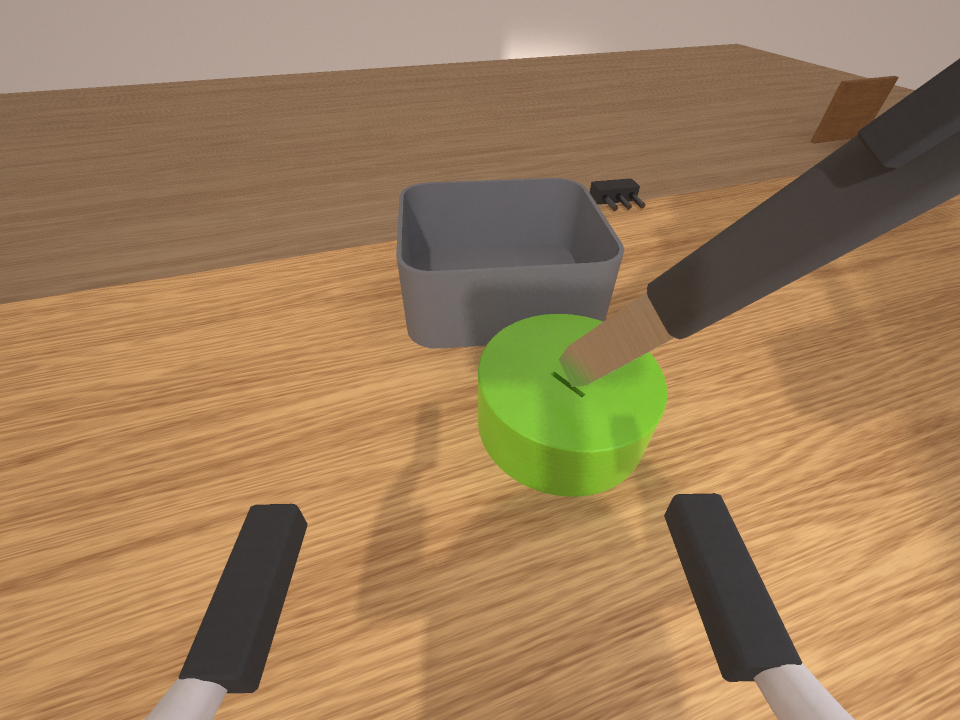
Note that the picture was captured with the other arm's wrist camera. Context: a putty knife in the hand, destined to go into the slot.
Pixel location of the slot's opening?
x=567, y=384

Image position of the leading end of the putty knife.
x=565, y=373

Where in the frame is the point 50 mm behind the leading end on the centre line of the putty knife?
x=663, y=312

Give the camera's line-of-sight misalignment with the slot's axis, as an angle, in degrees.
43°

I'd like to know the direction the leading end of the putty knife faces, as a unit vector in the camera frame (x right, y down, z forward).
[-0.43, 0.39, 0.82]

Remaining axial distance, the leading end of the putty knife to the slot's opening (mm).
9.8 mm

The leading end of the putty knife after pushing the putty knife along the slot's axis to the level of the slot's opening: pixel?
x=562, y=389

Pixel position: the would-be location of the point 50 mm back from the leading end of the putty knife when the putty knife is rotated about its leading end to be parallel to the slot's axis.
x=589, y=263

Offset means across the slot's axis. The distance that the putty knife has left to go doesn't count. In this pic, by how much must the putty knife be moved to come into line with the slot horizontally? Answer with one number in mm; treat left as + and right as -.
-1.6 mm

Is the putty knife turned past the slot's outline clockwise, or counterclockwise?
clockwise

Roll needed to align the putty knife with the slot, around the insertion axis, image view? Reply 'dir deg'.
ccw 11

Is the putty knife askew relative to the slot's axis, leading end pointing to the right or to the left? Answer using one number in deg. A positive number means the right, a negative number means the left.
-30

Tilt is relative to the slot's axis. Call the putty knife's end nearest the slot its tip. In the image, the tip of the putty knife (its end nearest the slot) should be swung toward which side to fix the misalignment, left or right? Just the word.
right

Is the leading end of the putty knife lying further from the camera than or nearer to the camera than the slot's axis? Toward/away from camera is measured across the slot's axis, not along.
Nearer

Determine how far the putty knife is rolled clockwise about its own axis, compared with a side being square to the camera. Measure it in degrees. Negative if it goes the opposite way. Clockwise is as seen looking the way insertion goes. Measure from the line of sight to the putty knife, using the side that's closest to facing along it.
+10

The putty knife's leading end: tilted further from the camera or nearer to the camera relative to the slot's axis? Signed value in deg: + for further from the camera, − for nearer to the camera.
+11

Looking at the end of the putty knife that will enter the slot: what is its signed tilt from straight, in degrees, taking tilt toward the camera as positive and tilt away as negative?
-11°
